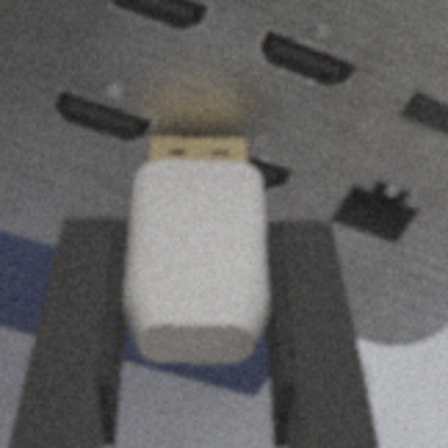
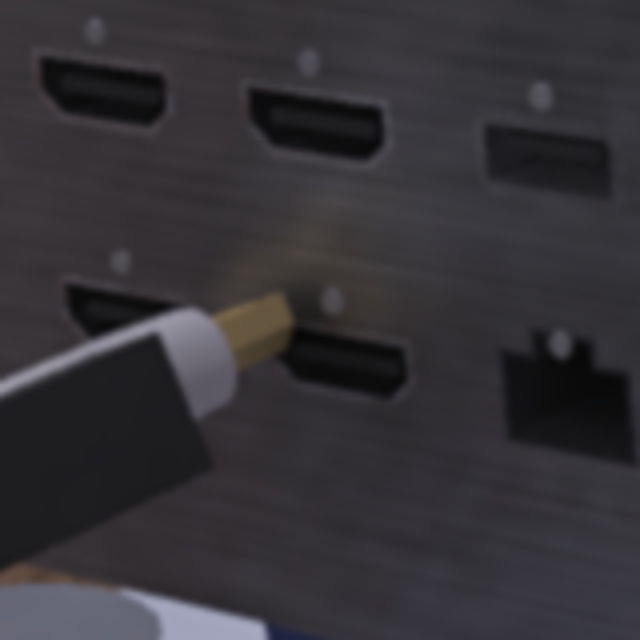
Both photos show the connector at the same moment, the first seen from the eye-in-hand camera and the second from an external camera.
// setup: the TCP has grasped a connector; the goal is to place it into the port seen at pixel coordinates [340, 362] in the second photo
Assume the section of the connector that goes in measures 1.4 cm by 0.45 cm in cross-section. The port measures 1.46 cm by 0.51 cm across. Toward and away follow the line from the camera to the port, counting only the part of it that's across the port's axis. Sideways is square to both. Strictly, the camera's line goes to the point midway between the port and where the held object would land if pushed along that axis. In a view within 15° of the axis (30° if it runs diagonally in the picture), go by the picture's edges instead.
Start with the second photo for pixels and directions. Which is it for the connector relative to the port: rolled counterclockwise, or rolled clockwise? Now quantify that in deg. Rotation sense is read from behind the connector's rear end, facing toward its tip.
23° counterclockwise
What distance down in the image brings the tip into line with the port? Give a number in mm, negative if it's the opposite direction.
+5.6
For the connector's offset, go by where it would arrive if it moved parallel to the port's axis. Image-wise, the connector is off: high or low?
High
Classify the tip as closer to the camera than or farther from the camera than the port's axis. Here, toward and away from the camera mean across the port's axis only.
farther
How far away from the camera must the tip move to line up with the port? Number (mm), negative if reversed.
-6.9
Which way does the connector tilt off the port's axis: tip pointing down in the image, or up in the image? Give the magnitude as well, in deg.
1° down
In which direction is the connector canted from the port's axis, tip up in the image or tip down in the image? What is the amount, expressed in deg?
1° down
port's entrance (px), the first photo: (244, 167)
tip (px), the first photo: (198, 149)
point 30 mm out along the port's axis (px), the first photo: (260, 298)
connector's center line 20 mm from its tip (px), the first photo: (197, 231)
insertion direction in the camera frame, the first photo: [-0.04, -0.67, 0.74]
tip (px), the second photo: (240, 335)
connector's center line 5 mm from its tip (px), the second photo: (198, 354)
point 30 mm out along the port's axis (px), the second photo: (90, 487)
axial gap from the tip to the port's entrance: 2.4 mm
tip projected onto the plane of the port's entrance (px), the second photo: (258, 326)
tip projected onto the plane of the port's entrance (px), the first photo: (198, 141)
